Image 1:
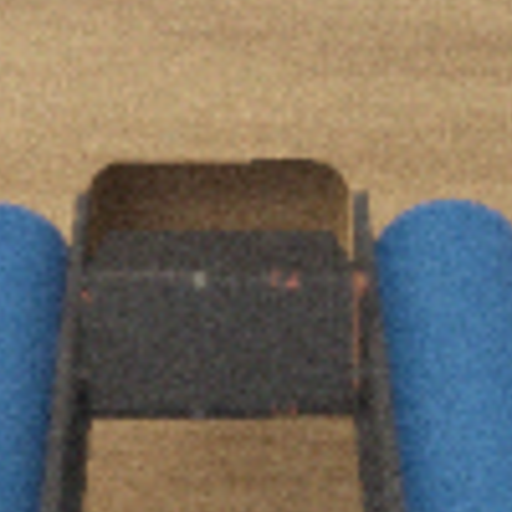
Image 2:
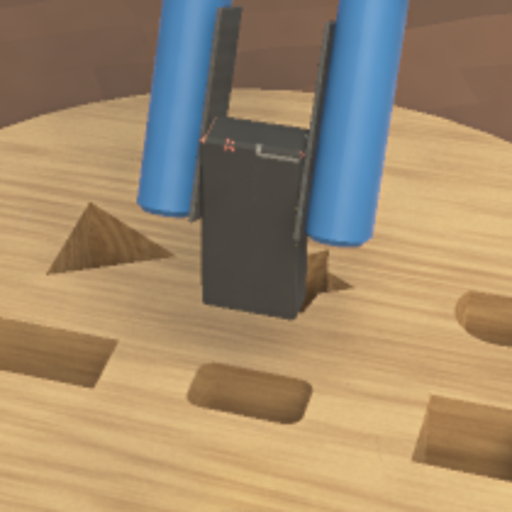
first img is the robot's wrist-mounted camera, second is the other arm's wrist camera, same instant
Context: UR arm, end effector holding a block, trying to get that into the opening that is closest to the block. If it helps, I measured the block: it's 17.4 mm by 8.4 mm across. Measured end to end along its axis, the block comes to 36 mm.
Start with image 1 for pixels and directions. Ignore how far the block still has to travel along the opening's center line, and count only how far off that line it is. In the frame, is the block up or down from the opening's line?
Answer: It's down from the line in the frame.
